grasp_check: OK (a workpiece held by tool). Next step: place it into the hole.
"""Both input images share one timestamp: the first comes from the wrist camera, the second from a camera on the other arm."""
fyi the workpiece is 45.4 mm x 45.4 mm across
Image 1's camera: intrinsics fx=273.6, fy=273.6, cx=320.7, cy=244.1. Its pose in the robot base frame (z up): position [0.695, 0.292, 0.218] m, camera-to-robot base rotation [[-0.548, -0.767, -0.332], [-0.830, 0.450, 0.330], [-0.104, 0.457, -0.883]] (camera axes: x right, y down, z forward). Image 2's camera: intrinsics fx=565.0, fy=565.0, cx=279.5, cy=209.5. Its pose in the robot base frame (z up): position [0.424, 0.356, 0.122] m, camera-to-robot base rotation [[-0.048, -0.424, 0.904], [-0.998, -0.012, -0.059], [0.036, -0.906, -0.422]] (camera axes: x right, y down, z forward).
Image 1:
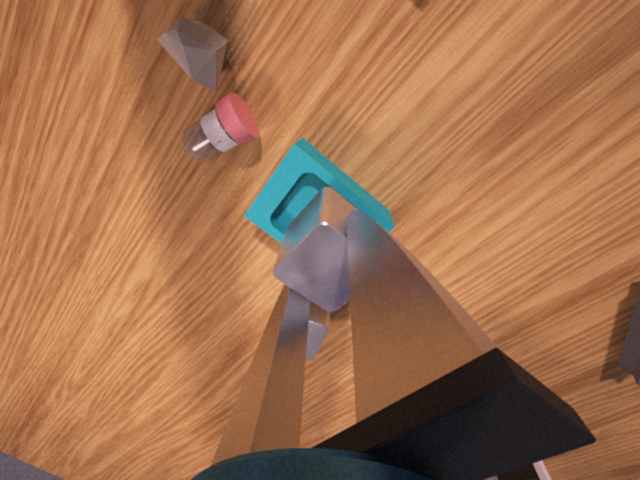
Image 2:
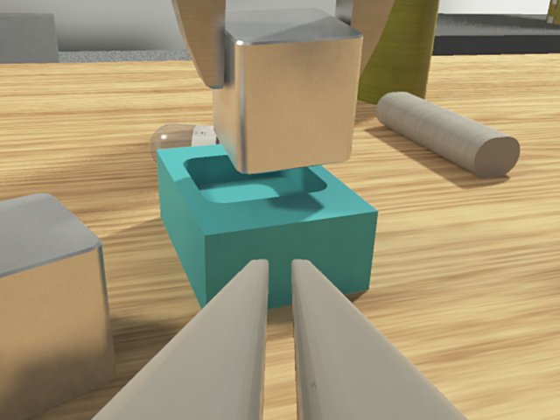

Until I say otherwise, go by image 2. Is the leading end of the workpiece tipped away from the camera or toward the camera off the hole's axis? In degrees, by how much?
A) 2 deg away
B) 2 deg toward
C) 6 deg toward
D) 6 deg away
D
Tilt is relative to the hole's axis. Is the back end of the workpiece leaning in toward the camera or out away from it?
toward
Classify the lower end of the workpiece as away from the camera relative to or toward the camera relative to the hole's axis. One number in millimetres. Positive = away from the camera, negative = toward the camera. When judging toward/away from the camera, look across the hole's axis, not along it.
-8
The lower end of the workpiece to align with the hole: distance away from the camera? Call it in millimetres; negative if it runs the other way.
+8
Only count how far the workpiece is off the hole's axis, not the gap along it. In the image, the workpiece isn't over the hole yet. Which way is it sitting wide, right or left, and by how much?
Right, 11 mm
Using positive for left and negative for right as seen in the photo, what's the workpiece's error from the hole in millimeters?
-11 mm
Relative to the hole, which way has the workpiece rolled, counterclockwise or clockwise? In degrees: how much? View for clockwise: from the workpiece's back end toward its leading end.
2 deg clockwise
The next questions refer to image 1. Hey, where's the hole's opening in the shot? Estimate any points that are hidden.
(313, 217)
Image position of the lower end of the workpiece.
(330, 228)
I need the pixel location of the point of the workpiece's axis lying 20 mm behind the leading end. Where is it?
(329, 244)
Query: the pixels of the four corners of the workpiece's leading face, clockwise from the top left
(326, 184), (376, 226), (333, 265), (284, 230)
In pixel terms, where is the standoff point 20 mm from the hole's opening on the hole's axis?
(309, 229)
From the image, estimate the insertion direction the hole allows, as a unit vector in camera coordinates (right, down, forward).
[0.10, -0.46, 0.88]
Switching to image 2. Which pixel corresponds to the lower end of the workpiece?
(279, 143)
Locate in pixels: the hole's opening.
(252, 173)
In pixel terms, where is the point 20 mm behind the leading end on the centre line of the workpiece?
(280, 95)
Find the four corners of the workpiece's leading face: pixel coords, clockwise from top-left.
(213, 128), (310, 118), (352, 160), (240, 175)
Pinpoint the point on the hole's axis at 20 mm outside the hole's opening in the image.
(253, 127)
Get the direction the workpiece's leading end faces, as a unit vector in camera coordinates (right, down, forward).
[-0.03, 0.85, 0.52]
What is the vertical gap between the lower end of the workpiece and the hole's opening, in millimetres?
16
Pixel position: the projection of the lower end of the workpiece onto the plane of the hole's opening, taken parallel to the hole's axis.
(278, 181)
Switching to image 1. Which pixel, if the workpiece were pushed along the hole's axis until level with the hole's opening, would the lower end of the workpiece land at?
(331, 219)
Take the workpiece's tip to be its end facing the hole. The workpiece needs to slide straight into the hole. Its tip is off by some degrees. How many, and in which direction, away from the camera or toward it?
5 degrees, toward the camera.
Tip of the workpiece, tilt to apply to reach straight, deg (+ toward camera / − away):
-5°
